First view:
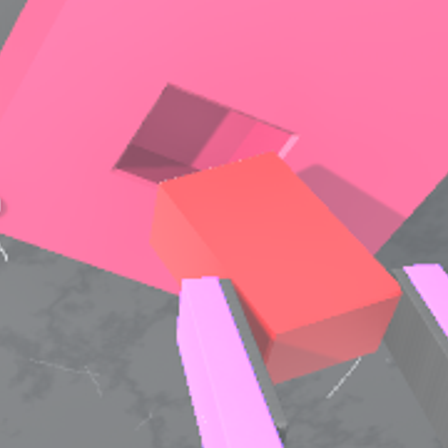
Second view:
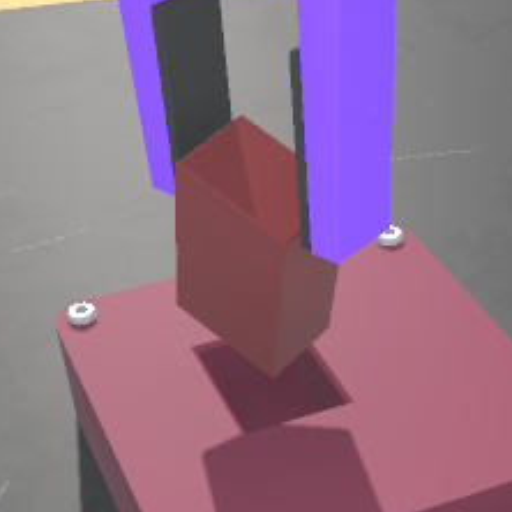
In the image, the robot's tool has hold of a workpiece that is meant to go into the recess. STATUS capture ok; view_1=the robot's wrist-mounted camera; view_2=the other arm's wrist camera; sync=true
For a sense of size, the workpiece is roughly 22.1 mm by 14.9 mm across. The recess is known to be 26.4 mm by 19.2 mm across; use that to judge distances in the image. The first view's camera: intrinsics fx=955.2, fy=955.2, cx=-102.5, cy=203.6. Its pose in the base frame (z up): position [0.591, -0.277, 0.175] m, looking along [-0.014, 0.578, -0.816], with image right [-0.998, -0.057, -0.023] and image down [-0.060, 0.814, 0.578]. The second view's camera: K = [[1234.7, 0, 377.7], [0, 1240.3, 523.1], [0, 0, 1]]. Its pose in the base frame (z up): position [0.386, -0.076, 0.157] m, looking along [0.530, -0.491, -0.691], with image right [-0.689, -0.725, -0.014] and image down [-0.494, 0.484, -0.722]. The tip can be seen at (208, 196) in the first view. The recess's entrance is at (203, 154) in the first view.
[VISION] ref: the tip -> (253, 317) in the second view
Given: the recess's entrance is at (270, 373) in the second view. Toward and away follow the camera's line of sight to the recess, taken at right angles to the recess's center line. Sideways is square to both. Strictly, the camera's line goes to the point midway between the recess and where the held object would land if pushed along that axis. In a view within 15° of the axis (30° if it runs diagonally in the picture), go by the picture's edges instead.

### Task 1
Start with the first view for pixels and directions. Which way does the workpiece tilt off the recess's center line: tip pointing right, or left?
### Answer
left
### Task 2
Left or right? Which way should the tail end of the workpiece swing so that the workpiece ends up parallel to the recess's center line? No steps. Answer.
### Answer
left
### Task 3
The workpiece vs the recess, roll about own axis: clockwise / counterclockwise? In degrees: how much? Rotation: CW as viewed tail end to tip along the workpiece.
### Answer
28 deg counterclockwise
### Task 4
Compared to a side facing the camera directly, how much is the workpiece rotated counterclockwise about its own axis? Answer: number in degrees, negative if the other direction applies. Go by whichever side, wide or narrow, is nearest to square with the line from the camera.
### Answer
-34
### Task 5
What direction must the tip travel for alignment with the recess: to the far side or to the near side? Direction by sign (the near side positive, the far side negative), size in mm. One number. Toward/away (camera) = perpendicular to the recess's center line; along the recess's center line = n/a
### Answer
+0.3
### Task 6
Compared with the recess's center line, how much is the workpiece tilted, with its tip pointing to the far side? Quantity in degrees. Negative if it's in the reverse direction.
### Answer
-16
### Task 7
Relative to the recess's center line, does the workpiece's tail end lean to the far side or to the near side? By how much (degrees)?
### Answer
16 deg to the far side
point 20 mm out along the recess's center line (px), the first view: (231, 217)
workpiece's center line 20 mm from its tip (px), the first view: (273, 275)
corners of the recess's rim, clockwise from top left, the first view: (169, 88), (293, 137), (234, 214), (116, 170)
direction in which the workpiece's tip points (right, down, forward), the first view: [-0.30, -0.65, 0.70]
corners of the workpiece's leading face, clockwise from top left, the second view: (180, 306), (234, 261), (324, 329), (272, 377)
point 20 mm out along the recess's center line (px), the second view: (261, 278)
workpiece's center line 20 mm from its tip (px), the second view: (258, 241)
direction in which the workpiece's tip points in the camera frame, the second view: [-0.13, 0.46, 0.88]
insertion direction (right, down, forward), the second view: [0.01, 0.72, 0.69]
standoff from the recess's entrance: 12.0 mm
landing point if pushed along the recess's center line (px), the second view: (258, 373)
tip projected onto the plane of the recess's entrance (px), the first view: (193, 159)
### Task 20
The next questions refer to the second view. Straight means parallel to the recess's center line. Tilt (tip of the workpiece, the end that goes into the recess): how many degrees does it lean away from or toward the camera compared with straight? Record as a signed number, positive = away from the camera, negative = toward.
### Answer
19°
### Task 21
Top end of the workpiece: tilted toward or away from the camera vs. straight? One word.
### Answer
toward
